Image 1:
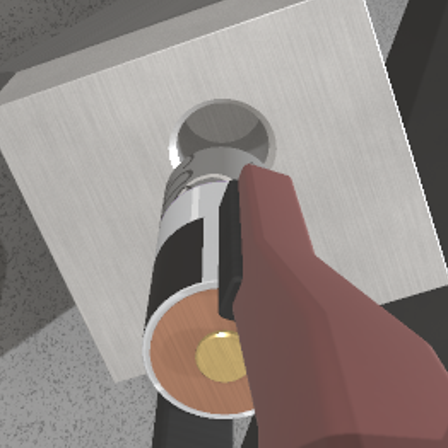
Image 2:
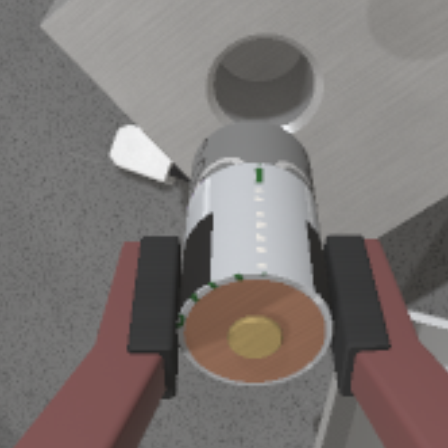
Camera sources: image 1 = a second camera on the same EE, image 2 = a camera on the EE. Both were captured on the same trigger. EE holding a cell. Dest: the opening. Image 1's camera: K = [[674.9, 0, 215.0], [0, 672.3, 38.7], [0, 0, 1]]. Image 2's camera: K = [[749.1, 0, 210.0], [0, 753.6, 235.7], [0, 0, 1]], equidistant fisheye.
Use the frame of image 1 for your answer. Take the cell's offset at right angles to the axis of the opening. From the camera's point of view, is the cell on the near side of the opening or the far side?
The near side.
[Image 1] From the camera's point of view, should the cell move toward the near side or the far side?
Toward the far side.
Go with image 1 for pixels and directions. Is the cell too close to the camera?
Yes.
